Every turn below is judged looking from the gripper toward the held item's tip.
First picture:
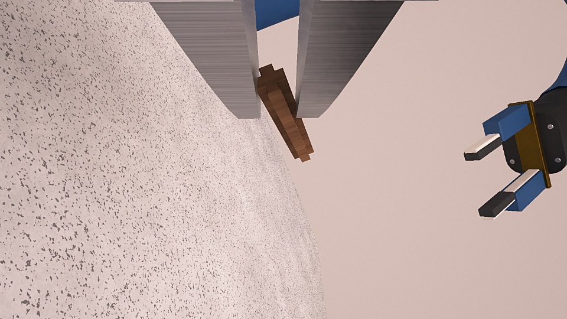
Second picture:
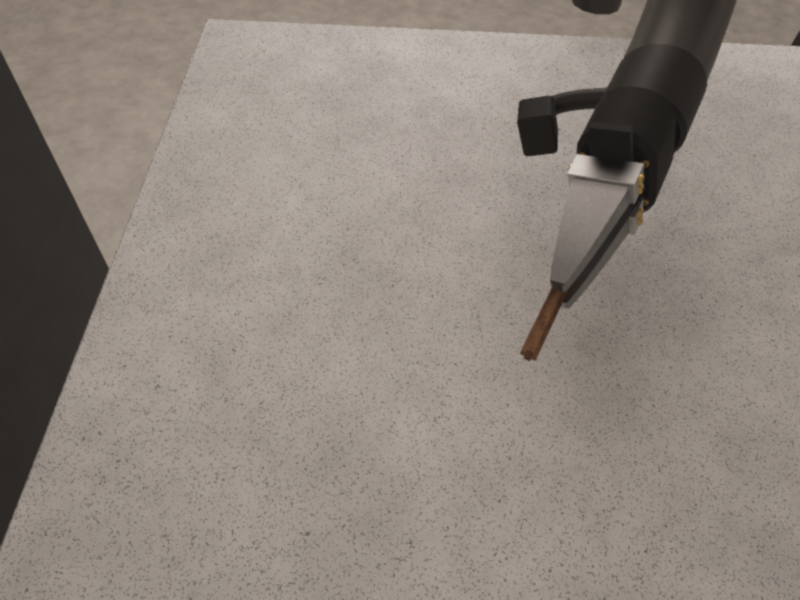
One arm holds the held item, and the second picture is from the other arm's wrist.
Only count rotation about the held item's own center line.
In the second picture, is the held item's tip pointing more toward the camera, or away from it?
toward
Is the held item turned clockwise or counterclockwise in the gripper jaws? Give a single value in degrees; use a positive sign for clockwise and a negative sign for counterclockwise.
-17.1
